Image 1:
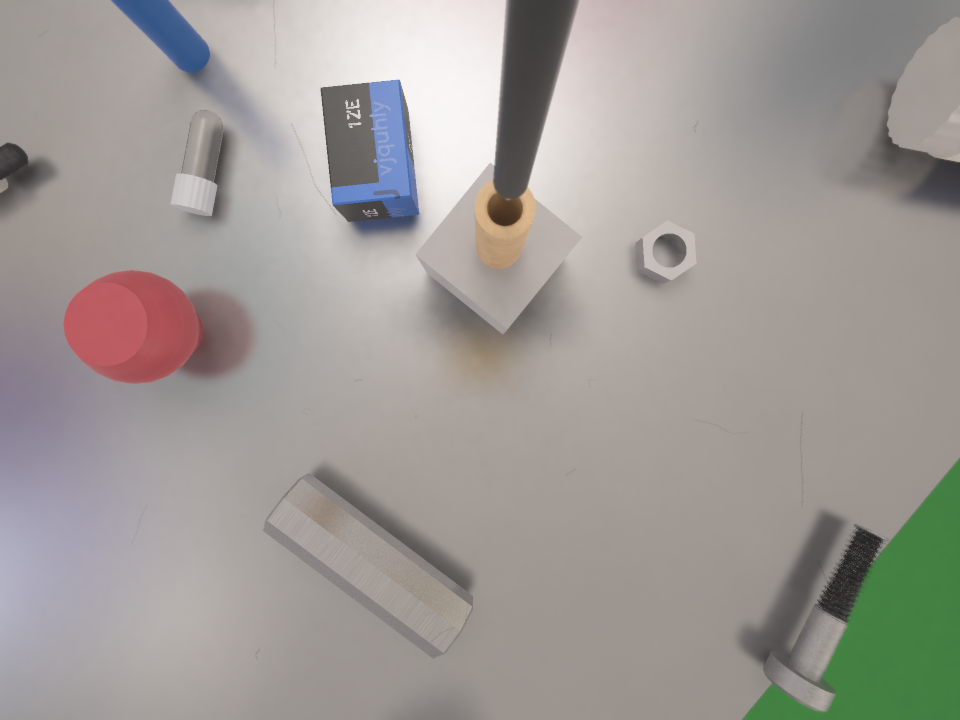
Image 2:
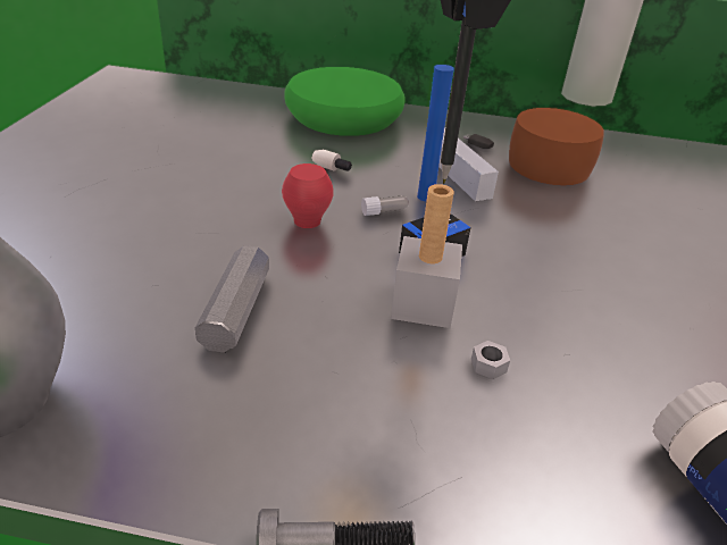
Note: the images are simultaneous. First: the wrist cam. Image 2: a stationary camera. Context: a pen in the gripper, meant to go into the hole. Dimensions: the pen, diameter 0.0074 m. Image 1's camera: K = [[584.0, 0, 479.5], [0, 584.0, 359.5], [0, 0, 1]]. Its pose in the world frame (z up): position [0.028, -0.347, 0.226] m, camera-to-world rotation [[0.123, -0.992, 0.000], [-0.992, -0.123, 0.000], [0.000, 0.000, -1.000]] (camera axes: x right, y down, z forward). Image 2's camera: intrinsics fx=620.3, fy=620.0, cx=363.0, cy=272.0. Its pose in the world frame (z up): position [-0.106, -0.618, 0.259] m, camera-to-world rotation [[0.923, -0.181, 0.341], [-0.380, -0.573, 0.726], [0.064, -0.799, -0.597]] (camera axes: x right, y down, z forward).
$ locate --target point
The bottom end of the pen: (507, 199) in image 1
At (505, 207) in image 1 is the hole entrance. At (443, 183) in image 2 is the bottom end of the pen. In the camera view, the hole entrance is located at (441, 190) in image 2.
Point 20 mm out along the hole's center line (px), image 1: (509, 182)
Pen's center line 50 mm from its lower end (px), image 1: (523, 105)
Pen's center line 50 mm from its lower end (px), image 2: (457, 99)
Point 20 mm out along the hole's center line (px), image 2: (446, 159)
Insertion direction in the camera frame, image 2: [-0.06, 0.80, 0.60]
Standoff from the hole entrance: 5 mm
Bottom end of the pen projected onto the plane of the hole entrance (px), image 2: (442, 190)
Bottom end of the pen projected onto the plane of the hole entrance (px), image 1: (506, 204)
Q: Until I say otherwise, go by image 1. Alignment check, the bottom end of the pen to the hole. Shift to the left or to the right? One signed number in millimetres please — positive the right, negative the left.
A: 0
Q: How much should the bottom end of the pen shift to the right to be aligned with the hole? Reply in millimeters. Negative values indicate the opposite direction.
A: 0
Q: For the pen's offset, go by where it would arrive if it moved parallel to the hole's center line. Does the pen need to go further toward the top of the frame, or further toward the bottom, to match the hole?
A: Further toward the bottom
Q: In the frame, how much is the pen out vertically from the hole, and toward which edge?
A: 1 mm, toward the top edge
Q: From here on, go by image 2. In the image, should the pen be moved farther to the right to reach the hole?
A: No
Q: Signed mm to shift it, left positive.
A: 1 mm
